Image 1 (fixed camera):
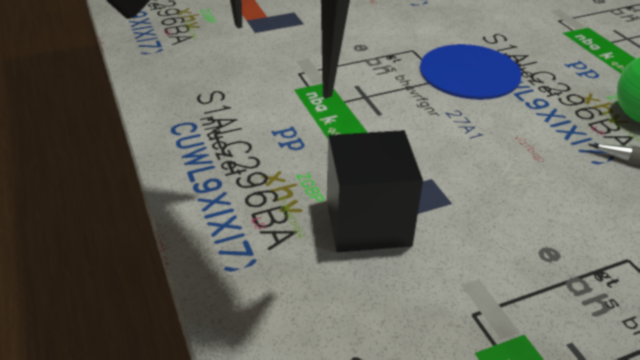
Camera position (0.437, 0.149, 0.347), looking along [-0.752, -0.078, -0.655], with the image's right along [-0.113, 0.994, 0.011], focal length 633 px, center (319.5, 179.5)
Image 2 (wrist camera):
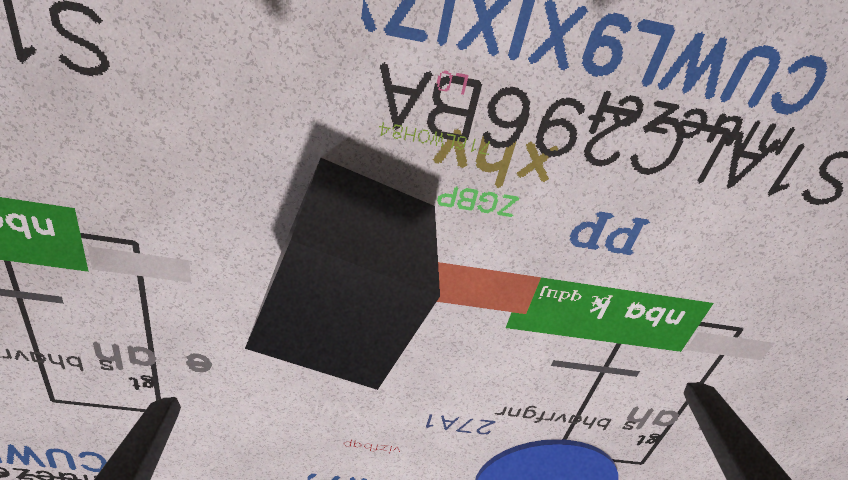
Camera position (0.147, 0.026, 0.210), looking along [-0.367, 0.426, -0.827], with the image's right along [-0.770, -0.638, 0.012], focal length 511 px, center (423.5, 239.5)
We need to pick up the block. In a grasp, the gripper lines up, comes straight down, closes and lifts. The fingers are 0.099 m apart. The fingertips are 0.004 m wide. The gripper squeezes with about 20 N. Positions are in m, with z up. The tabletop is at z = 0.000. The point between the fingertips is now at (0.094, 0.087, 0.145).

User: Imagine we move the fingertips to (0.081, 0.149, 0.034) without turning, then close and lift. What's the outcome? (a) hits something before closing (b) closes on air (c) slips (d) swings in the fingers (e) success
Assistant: e

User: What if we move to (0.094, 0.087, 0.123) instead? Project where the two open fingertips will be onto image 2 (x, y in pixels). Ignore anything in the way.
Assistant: (215, 324) and (643, 311)

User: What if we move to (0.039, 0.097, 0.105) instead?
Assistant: (383, 385) and (705, 376)

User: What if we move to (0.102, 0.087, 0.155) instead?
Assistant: (113, 430) and (682, 414)
